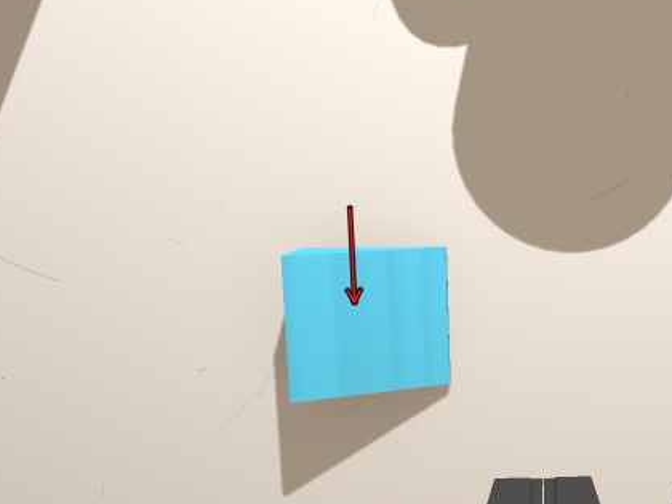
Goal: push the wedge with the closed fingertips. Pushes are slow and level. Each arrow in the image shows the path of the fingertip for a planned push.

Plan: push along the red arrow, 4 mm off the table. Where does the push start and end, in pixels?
From (349, 207) to (354, 302)

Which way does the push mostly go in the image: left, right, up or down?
down

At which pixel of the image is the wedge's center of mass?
(353, 320)

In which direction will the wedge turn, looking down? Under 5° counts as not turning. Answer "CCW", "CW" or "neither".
neither
